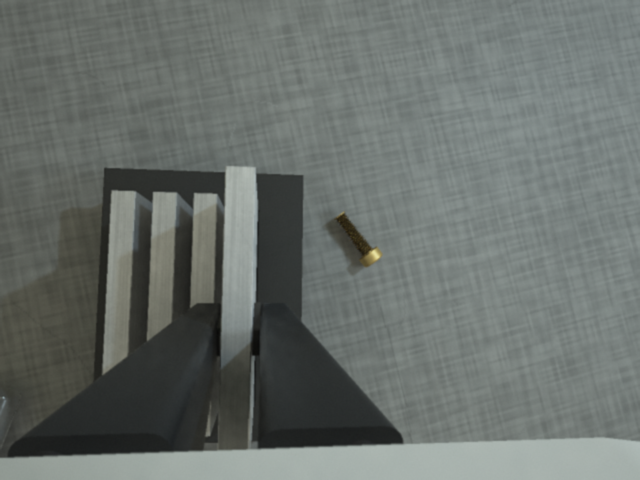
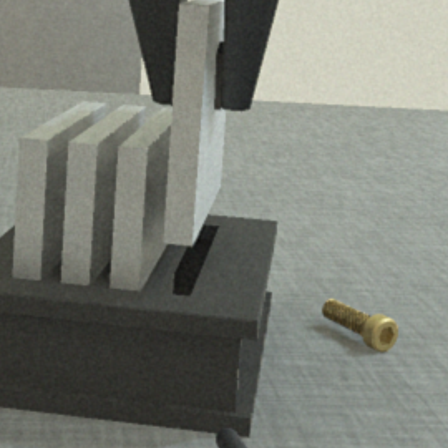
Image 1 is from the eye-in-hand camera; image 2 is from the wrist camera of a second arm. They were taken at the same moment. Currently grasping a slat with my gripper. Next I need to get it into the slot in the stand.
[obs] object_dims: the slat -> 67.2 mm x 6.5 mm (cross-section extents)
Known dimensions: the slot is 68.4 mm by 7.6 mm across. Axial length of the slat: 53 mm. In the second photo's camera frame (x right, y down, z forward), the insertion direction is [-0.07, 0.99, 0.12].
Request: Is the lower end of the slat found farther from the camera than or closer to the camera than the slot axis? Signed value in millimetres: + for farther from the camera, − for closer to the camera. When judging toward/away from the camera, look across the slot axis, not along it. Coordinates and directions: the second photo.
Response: +0.4
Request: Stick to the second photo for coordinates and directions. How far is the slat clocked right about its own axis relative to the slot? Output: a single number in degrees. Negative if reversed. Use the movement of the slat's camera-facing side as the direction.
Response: 0.0
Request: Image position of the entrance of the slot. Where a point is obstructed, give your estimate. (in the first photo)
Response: [246, 306]
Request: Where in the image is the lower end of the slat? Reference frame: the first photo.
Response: [245, 306]
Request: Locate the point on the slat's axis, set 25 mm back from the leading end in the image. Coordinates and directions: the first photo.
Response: [242, 311]
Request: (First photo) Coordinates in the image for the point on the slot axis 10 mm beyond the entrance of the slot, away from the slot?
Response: [245, 307]
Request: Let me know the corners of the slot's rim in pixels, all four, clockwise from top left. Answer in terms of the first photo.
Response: [237, 209], [259, 209], [255, 406], [232, 406]
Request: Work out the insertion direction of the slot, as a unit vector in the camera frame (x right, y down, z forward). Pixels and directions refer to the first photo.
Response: [-0.12, 0.09, 0.99]
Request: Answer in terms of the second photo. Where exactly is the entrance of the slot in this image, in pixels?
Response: [191, 255]
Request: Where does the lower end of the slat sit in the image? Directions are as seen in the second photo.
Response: [195, 212]
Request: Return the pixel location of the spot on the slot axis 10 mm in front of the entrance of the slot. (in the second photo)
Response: [194, 216]
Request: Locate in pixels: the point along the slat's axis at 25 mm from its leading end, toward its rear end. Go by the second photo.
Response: [202, 113]
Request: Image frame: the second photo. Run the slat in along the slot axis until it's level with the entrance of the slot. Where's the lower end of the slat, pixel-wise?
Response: [192, 255]
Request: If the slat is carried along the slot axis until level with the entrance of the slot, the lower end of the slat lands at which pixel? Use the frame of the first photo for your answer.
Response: [246, 305]
